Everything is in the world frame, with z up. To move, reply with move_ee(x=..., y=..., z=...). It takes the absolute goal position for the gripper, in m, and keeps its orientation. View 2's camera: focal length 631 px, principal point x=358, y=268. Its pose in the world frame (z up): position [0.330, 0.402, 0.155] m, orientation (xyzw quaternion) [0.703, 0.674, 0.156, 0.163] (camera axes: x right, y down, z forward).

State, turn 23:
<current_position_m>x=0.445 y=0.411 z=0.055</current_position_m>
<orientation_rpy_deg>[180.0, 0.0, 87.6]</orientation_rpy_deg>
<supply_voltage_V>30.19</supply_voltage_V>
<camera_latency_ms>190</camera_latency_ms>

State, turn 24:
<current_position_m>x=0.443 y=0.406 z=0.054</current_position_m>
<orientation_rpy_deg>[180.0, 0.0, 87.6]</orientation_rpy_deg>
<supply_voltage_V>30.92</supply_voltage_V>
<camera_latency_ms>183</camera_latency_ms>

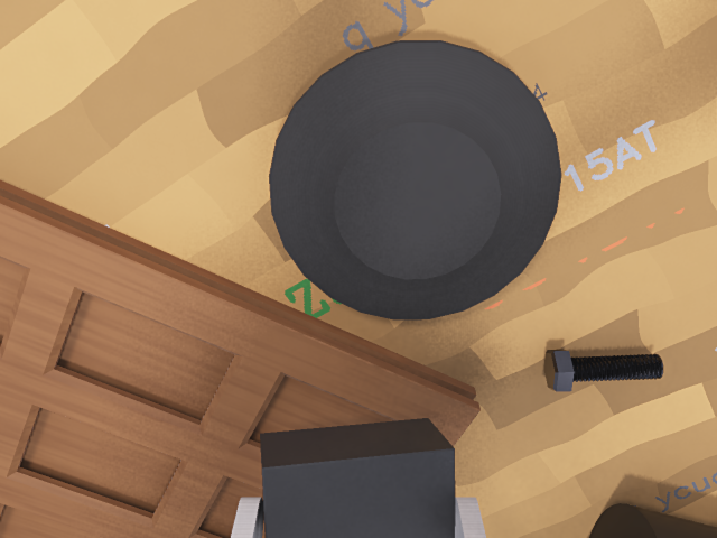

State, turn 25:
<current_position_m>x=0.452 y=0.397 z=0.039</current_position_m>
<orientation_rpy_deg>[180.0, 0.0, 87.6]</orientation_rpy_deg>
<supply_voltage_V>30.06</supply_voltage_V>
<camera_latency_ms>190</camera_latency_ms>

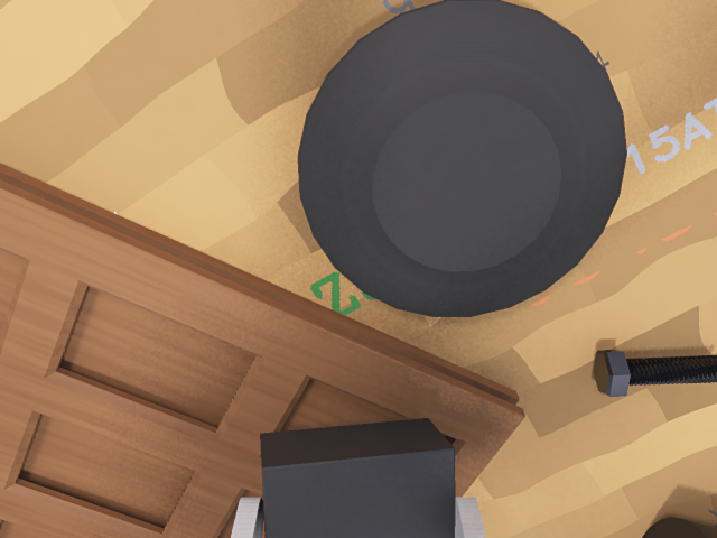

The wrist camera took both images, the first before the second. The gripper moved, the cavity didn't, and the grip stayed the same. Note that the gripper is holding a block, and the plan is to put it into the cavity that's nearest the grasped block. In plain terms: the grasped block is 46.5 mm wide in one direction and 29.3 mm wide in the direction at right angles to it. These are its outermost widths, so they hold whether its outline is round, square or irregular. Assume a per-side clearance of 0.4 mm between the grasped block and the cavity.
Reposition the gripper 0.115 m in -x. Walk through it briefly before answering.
Now at x=0.452 y=0.397 z=0.039
Move by x=-0.115 y=0.000 z=0.000
x: 0.452 - 0.115 = 0.337
y: 0.397 + 0.000 = 0.397
z: 0.039 + 0.000 = 0.039
Answer: move_ee(x=0.337, y=0.397, z=0.039)

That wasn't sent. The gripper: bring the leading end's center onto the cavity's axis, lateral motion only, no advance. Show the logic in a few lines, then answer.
Now at x=0.452 y=0.397 z=0.039
Move by x=0.001 y=0.004 z=0.000
x: 0.452 + 0.001 = 0.453
y: 0.397 + 0.004 = 0.401
z: 0.039 + 0.000 = 0.039
Answer: move_ee(x=0.453, y=0.401, z=0.039)
